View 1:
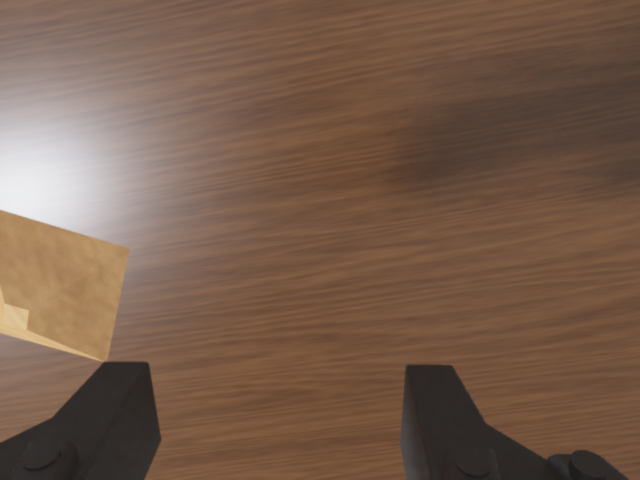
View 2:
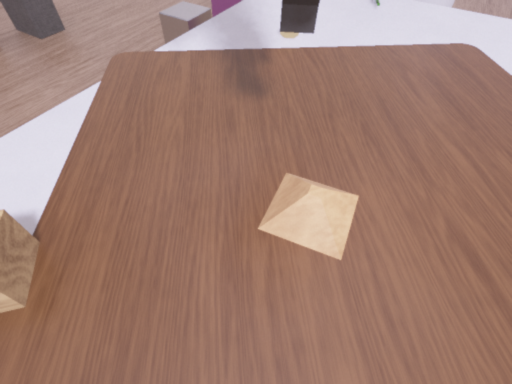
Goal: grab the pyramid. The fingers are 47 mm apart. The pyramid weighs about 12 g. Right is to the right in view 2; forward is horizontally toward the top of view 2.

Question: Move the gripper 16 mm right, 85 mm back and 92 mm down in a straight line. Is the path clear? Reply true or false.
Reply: false
